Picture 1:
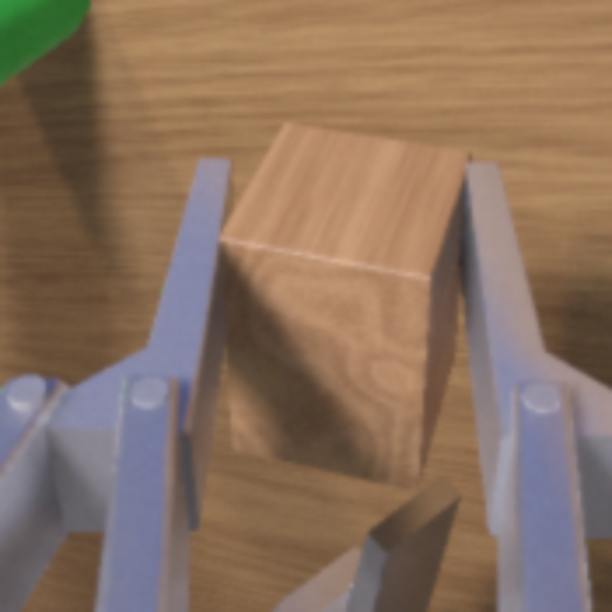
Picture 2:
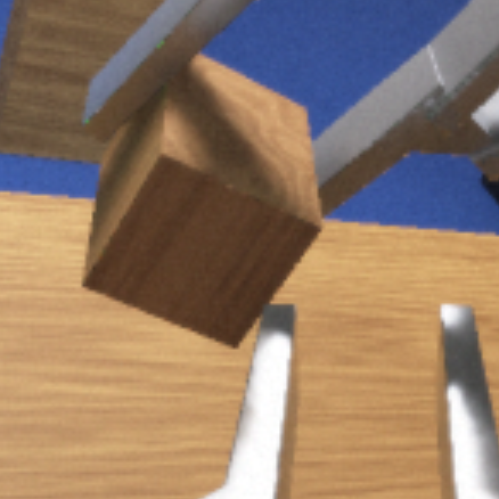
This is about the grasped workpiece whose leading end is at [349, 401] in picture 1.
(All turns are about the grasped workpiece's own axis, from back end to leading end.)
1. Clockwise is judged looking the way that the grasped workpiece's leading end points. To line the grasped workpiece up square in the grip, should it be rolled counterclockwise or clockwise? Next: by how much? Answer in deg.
15° counterclockwise
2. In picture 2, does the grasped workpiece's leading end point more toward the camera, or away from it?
toward
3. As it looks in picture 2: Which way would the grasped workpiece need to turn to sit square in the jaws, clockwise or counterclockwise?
clockwise
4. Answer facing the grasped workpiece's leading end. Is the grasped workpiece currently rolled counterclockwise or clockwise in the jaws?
counterclockwise
